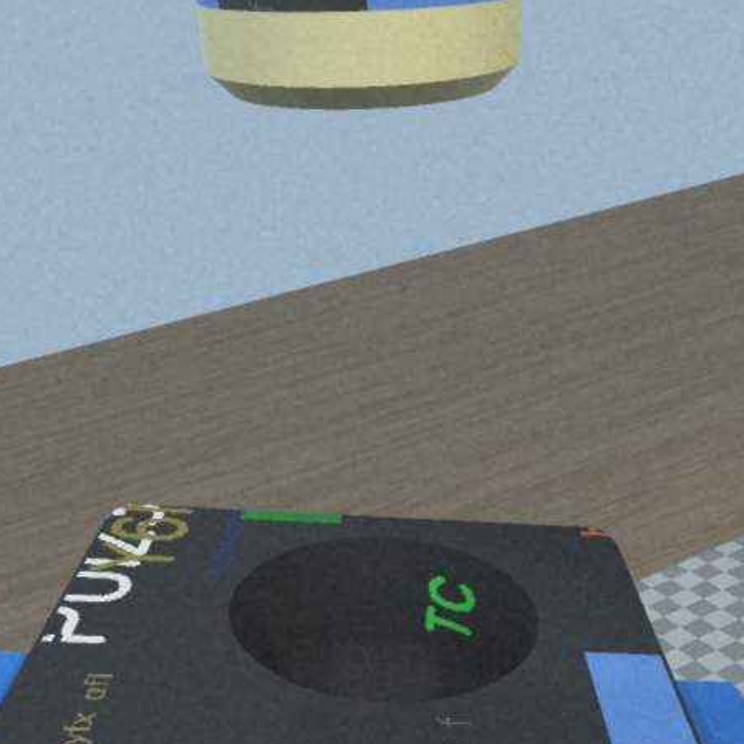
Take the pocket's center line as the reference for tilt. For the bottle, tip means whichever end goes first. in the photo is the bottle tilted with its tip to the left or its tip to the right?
right

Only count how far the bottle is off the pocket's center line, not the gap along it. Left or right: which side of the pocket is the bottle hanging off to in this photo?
left

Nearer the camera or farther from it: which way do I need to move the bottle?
Nearer the camera.

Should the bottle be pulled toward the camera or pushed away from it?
pulled

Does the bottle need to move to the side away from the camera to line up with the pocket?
No

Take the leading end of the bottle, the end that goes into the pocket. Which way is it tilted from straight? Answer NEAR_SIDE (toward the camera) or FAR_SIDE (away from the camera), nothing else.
FAR_SIDE

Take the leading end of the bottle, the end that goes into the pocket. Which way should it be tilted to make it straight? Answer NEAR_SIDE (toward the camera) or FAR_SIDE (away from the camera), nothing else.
NEAR_SIDE
